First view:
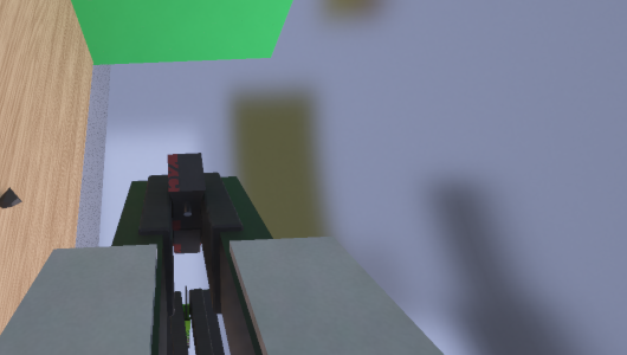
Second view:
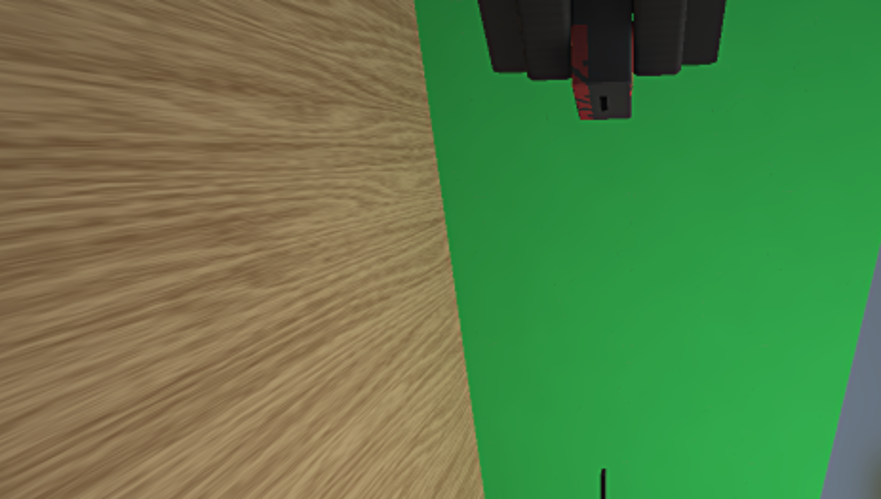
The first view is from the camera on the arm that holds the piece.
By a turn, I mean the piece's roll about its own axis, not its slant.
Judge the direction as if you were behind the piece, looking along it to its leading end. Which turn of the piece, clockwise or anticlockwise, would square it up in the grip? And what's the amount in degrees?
0.0 degrees
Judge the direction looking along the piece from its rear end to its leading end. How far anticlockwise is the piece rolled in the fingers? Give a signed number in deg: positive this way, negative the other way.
0.0
